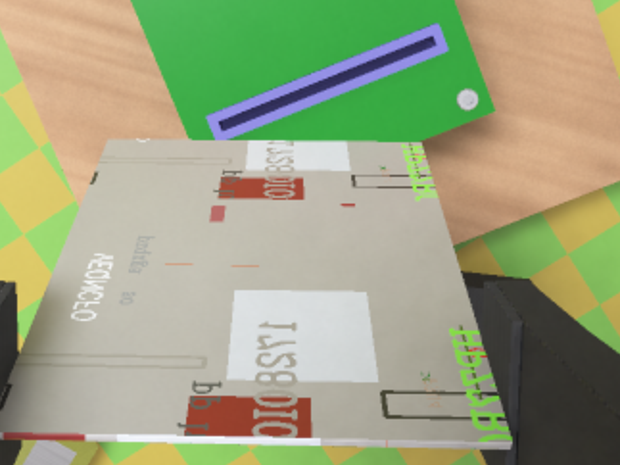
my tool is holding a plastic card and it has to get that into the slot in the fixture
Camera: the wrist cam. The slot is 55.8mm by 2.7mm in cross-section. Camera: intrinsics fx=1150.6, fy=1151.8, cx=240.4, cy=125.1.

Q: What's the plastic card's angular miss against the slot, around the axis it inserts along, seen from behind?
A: 22 degrees clockwise
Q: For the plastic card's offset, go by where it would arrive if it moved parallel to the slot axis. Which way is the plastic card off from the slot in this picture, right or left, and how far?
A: Left, 17 mm
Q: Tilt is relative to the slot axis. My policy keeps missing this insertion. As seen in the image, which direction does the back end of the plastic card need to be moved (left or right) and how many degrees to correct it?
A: Right, 2 degrees
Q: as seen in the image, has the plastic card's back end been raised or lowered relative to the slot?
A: it's been lowered.
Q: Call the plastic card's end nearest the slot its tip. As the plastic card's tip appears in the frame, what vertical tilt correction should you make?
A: Tip tilted down
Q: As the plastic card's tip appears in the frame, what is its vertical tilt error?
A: Tip tilted up
